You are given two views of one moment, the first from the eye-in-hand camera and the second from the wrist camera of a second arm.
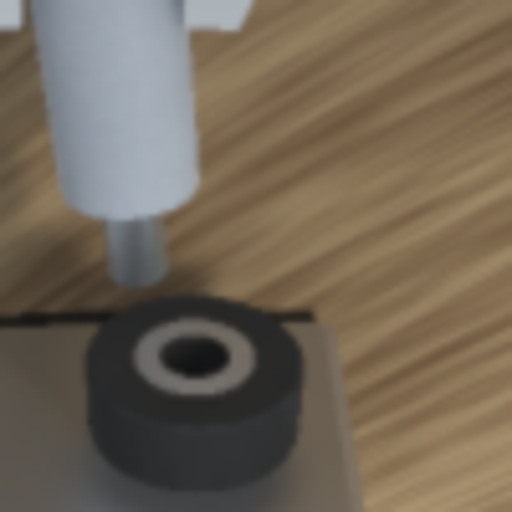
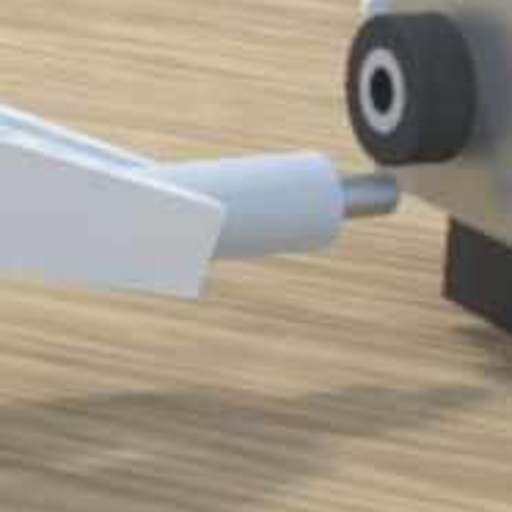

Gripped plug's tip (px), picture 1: (139, 276)
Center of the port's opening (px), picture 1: (194, 356)
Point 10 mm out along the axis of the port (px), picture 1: (195, 268)
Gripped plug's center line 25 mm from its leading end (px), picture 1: (114, 49)
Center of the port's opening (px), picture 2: (381, 90)
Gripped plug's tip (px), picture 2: (391, 192)
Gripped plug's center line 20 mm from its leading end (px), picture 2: (252, 207)
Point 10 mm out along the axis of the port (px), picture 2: (311, 95)
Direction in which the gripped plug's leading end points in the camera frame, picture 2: [0.81, -0.07, 0.58]
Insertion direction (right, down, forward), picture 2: [0.84, -0.06, 0.54]
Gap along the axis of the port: 0 mm
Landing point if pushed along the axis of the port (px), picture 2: (393, 192)
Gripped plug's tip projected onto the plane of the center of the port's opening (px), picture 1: (139, 278)
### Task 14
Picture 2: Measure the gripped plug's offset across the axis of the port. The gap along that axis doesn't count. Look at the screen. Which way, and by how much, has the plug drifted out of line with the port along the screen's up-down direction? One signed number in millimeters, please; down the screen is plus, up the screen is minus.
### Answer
+13 mm
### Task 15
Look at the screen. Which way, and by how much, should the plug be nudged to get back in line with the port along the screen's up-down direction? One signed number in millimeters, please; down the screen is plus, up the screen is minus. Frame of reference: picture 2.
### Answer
-13 mm
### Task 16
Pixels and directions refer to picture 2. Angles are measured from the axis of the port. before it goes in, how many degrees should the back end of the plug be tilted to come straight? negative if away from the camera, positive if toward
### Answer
-3°
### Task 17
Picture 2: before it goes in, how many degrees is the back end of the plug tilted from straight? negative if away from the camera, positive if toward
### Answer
+3°
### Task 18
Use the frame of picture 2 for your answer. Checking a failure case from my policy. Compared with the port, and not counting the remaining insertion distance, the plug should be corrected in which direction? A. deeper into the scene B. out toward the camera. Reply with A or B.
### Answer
A
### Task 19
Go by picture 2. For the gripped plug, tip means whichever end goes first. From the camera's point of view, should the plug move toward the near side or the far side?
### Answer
Toward the far side.
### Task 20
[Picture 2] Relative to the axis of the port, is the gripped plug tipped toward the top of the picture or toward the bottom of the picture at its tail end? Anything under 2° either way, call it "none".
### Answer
none
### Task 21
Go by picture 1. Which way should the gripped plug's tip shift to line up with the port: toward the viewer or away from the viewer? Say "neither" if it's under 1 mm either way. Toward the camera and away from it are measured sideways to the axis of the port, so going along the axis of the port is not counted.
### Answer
Toward
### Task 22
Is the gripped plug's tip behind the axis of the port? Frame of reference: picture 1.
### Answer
Yes
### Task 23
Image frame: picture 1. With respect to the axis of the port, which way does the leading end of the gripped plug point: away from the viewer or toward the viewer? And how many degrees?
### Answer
0°
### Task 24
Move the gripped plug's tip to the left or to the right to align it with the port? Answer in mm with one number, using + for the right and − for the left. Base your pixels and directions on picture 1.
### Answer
5
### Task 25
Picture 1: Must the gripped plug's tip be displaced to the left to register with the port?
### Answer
No
